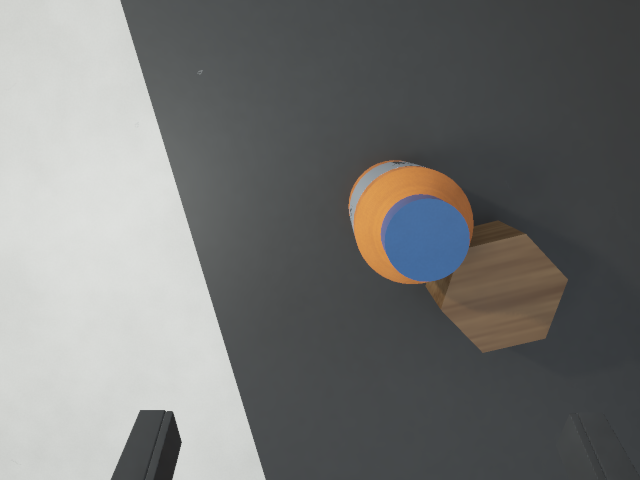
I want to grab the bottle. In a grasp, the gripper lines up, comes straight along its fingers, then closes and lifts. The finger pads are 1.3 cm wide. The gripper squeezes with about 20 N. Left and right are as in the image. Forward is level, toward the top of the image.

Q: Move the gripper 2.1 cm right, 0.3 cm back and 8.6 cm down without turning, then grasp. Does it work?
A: No.
